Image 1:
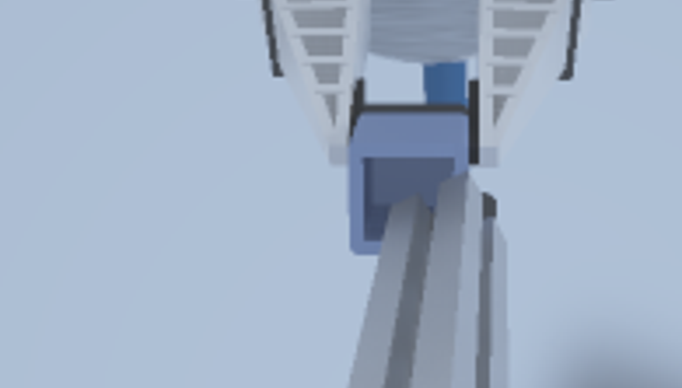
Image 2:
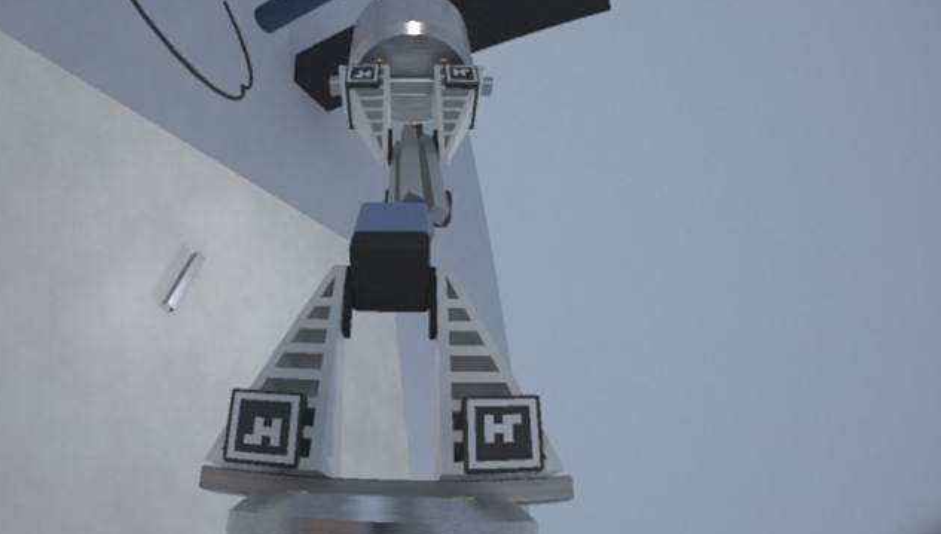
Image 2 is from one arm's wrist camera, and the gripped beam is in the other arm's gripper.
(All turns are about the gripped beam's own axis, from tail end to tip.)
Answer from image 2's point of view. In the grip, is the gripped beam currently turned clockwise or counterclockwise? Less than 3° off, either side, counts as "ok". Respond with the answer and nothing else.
Clockwise
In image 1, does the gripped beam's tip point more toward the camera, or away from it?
Away
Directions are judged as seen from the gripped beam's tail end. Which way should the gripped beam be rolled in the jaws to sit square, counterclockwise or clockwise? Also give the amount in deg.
Clockwise, 27.9°
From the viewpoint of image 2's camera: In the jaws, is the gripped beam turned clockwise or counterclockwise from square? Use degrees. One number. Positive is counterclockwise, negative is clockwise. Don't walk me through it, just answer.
-27.9
